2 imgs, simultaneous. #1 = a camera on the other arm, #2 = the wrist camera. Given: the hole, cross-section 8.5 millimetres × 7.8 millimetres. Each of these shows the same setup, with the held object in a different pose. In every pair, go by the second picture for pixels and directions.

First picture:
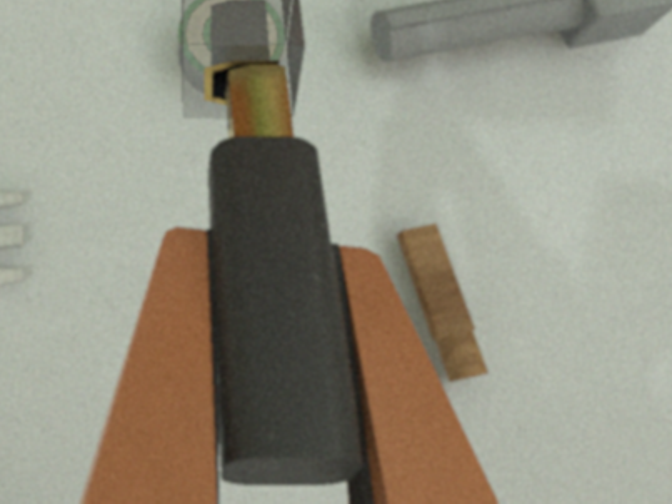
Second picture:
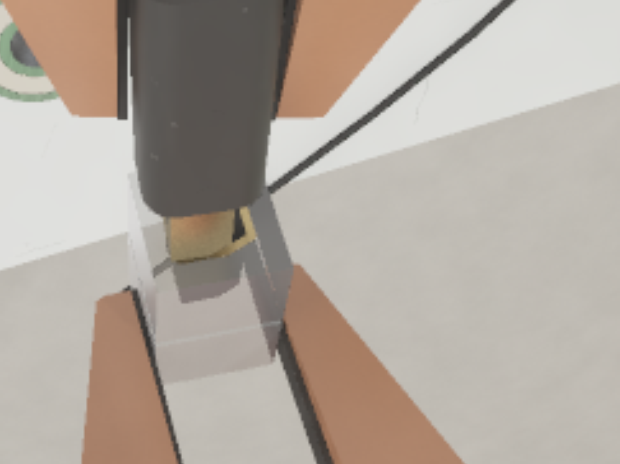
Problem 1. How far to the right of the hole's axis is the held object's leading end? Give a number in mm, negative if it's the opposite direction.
-1.3
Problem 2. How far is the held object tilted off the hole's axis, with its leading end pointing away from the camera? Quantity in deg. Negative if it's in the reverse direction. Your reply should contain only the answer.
0
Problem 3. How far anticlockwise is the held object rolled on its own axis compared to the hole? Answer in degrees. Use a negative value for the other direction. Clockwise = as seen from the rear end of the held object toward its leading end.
-3
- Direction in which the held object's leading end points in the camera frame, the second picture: [0.06, 0.58, 0.82]

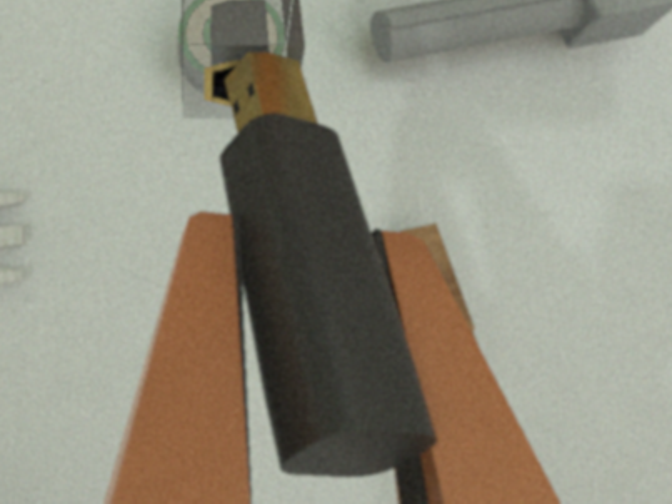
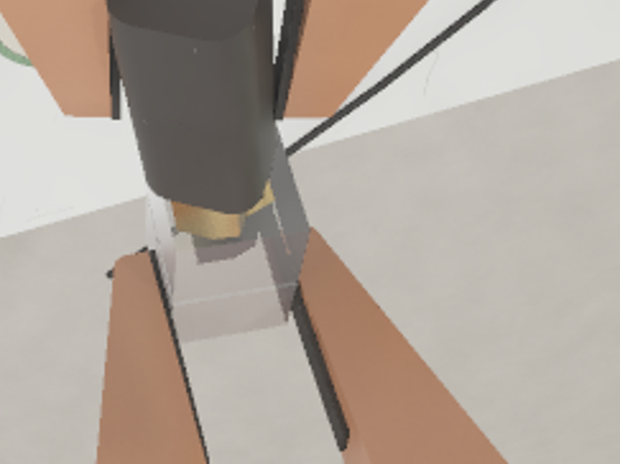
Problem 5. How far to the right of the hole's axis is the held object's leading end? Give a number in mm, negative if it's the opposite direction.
-0.9
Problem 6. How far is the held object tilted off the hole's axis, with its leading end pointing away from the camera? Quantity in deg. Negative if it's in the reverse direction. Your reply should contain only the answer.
6
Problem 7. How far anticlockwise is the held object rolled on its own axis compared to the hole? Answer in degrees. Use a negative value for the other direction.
-29
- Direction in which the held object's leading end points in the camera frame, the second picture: [0.16, 0.47, 0.87]

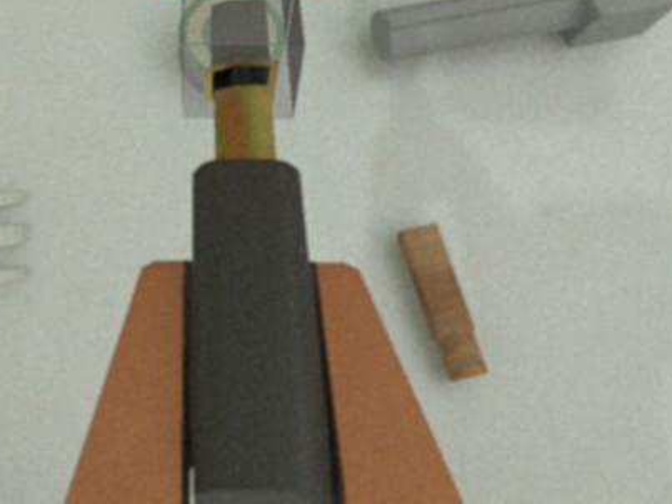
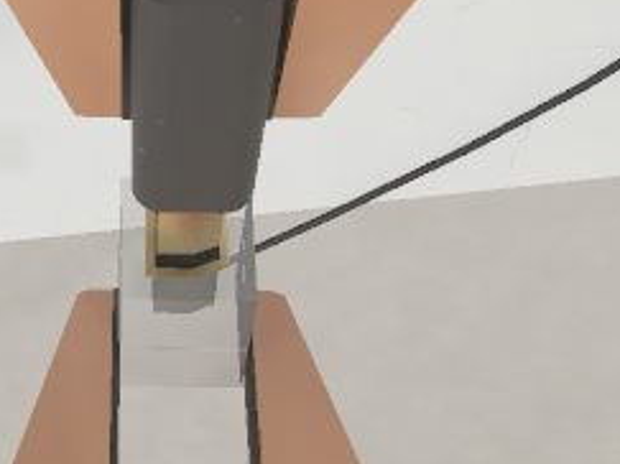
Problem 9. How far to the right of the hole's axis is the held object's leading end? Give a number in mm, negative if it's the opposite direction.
0.0
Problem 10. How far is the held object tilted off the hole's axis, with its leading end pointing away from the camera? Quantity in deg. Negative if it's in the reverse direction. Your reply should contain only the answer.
0
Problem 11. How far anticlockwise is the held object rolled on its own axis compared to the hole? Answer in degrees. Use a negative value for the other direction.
0
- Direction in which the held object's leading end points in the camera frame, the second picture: [0.04, 0.56, 0.83]

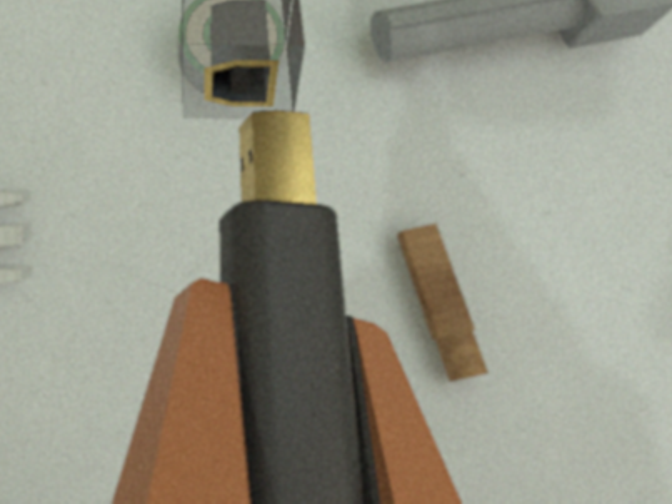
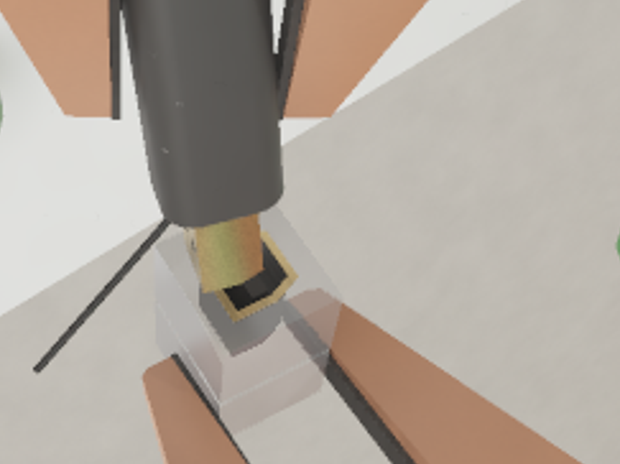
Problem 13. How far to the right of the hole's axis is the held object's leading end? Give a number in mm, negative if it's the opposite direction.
-2.6
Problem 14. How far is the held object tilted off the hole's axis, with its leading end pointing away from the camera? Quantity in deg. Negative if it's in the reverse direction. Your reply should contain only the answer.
-11
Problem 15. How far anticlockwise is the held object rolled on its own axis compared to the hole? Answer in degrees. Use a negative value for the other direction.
-14
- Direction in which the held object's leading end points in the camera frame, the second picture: [0.16, 0.74, 0.66]
